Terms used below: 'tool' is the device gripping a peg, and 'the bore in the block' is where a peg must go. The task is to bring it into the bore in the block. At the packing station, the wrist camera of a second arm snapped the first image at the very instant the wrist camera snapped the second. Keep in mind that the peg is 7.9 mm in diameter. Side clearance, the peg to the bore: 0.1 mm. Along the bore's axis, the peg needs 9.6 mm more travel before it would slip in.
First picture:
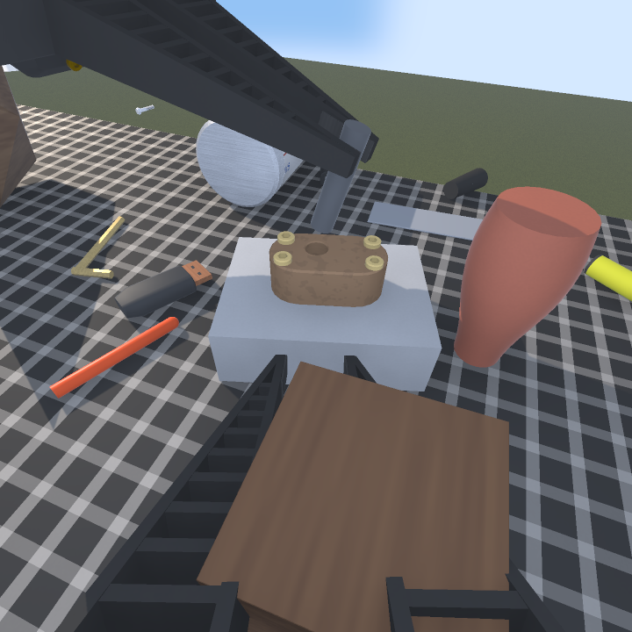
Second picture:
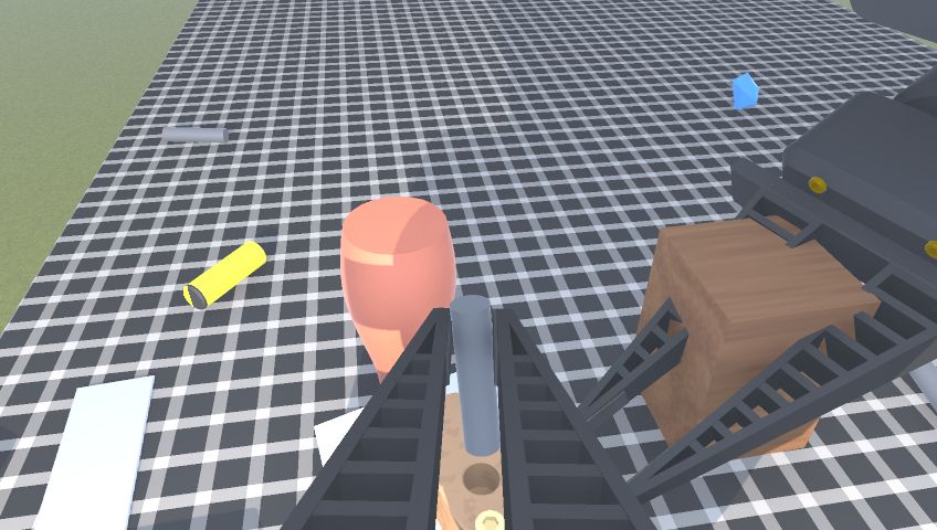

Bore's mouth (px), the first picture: (316, 247)
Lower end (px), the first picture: (321, 226)
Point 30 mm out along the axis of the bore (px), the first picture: (319, 165)
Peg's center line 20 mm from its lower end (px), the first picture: (341, 172)
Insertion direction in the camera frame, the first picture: [-0.03, 0.69, 0.73]
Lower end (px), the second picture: (482, 444)
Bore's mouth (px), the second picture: (481, 477)
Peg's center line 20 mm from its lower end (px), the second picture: (475, 365)
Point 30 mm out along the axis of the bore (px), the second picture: (484, 386)
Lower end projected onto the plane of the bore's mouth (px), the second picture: (481, 471)
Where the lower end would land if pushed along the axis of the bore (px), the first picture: (320, 249)
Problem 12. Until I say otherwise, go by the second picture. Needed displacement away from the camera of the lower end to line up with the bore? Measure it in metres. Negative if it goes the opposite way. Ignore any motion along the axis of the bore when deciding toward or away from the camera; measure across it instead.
-0.0016
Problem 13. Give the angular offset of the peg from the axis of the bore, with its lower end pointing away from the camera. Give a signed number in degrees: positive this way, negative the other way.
-14
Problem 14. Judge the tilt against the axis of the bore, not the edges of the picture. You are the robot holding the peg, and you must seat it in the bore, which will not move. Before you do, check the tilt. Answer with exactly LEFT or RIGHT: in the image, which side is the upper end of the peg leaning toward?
LEFT
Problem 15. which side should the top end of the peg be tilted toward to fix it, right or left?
right
